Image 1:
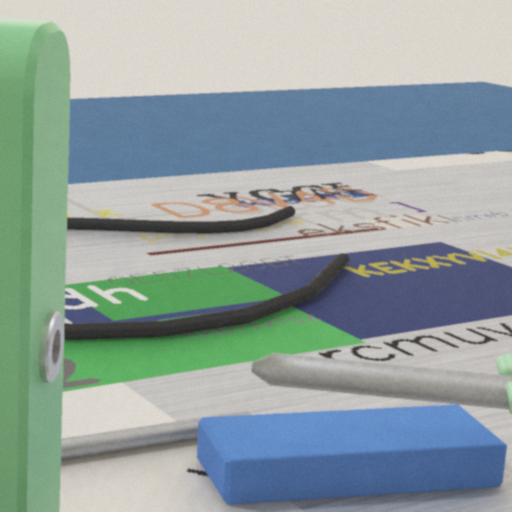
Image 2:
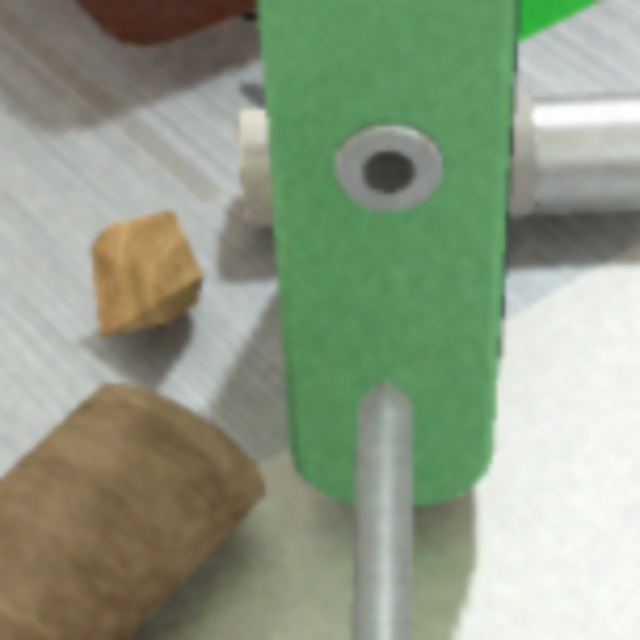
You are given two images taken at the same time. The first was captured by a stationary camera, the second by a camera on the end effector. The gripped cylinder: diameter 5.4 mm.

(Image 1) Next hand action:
It's lined up and straight, so guide it straight in.
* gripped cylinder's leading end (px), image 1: [252, 367]
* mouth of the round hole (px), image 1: [56, 347]
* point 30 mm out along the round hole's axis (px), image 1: [233, 364]
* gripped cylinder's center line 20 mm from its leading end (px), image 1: [375, 379]
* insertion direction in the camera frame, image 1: [-0.98, -0.08, 0.17]
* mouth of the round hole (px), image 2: [388, 172]
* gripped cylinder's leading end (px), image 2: [385, 386]
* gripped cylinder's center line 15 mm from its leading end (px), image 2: [384, 500]
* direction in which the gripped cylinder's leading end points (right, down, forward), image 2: [0.04, -0.75, 0.66]
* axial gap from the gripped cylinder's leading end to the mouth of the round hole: 33.1 mm
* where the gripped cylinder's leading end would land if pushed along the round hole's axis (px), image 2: [388, 172]
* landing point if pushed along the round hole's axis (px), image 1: [56, 347]
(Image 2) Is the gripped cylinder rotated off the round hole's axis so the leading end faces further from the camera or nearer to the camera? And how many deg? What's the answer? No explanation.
0.0 degrees
